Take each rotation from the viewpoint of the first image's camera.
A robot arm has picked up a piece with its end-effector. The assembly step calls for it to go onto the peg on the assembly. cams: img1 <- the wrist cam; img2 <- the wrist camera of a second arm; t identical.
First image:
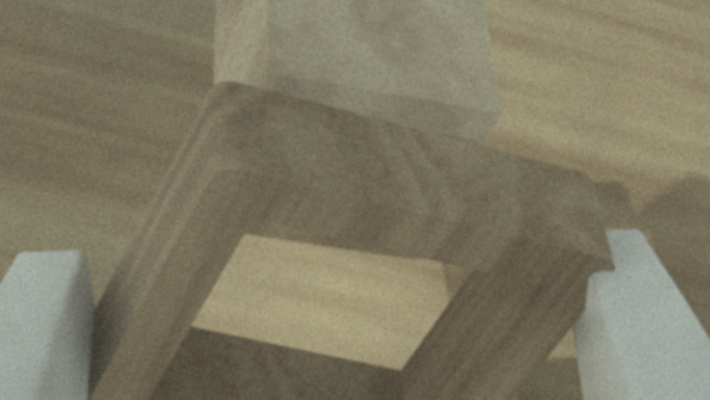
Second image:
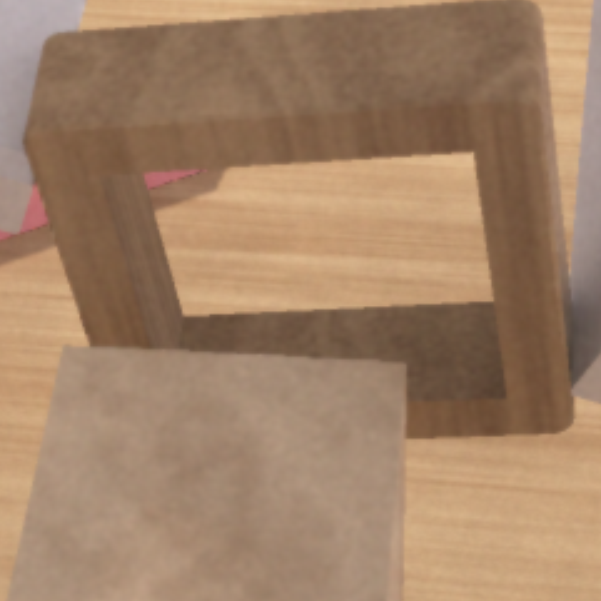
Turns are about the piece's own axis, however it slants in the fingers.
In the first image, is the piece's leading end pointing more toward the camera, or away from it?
away
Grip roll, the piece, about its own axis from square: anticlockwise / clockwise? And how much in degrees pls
clockwise, 25°
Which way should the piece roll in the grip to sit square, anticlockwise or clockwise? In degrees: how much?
anticlockwise, 25°
